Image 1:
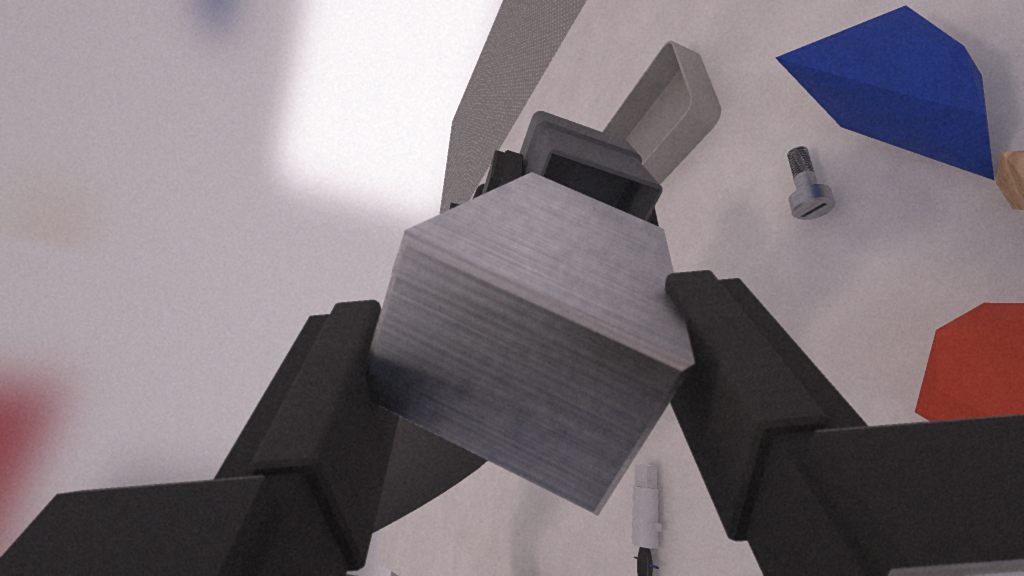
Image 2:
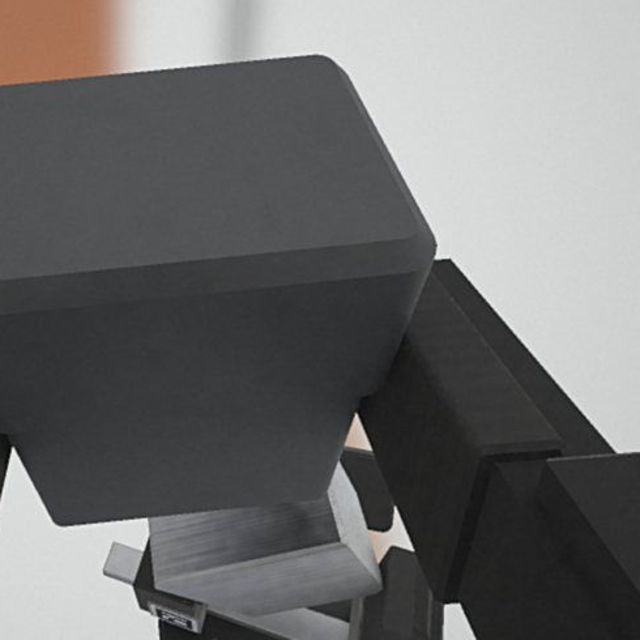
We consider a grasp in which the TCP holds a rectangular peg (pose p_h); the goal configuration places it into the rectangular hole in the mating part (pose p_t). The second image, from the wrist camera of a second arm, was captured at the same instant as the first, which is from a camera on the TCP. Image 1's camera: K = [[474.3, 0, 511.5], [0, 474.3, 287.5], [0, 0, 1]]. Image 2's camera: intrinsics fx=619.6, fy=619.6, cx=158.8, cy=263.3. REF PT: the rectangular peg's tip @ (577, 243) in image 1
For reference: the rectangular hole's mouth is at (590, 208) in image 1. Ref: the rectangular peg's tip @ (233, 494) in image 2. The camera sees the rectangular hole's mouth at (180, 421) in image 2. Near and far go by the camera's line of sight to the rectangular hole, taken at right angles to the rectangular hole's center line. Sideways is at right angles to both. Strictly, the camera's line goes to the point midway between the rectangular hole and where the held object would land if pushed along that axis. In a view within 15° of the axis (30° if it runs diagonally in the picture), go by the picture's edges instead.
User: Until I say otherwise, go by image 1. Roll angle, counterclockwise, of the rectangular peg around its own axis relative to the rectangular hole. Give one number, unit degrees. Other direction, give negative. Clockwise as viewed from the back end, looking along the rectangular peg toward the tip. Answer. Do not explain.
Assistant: -1
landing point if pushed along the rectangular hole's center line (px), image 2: (239, 420)
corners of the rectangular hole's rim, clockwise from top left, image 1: (552, 153), (659, 189), (624, 258), (523, 227)
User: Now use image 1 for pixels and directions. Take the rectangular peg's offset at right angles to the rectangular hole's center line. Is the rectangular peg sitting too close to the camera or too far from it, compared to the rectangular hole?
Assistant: Too close
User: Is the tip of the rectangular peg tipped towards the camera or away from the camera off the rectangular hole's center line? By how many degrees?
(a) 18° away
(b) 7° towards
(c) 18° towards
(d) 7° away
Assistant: a
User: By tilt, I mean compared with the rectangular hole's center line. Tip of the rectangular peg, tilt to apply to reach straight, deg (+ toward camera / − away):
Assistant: 18°
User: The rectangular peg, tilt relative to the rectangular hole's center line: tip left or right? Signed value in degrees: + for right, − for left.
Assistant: 10
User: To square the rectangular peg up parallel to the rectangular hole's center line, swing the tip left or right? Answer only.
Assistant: left
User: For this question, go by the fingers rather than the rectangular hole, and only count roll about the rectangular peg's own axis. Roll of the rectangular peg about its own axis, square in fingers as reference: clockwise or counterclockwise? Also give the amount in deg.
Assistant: 26° clockwise
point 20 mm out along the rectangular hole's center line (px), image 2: (184, 475)
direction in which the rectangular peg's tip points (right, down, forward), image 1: [0.25, -0.32, 0.92]
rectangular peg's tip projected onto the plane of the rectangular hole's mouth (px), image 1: (563, 202)
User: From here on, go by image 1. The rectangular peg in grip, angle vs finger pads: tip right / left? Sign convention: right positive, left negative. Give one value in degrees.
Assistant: 15
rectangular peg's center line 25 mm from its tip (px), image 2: (265, 520)
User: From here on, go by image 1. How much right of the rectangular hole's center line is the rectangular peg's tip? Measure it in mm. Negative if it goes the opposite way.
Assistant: -7.1
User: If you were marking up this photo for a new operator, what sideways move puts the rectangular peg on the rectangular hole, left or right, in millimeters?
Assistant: Right, 7.1 mm
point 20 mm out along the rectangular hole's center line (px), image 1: (602, 235)
